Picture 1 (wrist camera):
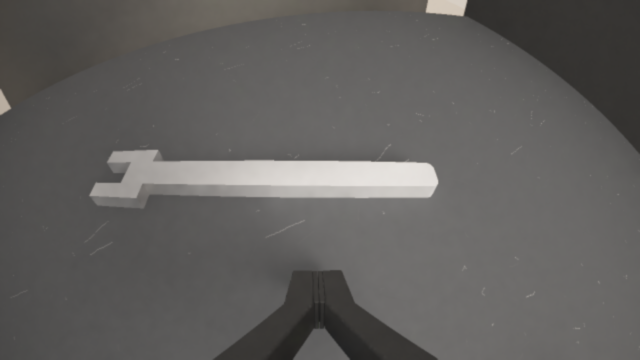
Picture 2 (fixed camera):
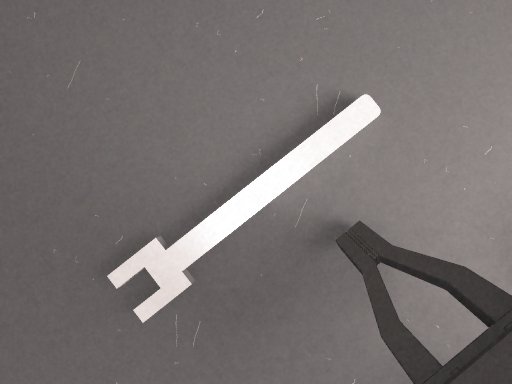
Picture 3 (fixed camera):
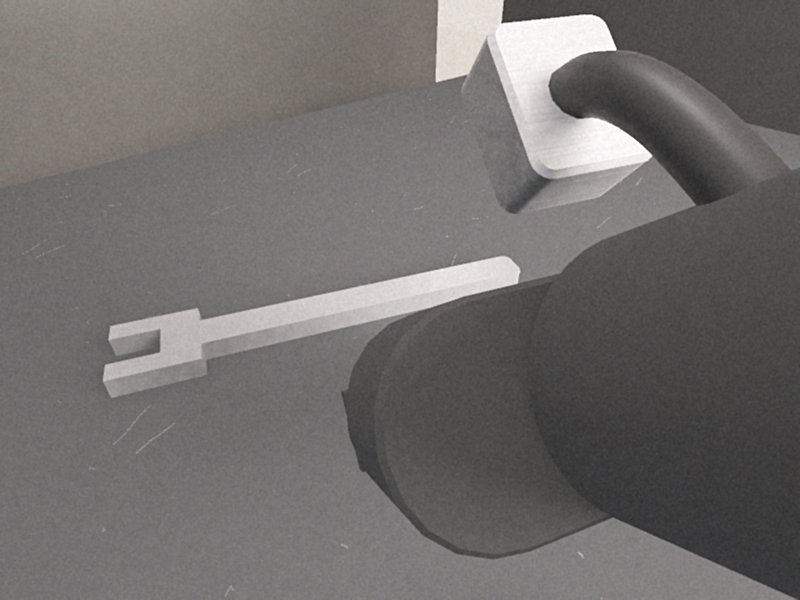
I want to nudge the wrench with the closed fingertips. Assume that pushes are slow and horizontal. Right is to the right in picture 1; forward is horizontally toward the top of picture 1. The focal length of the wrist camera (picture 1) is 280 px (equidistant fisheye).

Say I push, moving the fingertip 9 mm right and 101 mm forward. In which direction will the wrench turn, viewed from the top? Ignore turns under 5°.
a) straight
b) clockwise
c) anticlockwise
c

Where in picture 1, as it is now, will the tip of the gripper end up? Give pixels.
(331, 141)

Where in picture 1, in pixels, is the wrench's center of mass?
(233, 178)
